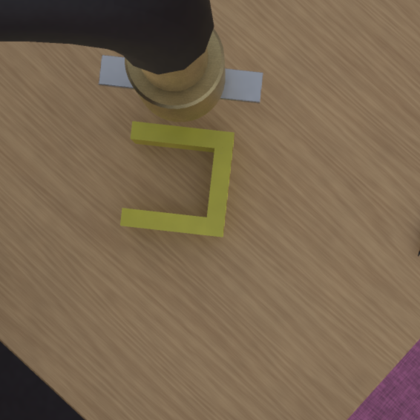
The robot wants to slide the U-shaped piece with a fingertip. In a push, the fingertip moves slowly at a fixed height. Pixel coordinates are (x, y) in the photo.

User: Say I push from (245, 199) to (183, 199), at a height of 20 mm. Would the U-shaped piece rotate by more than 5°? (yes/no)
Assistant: yes
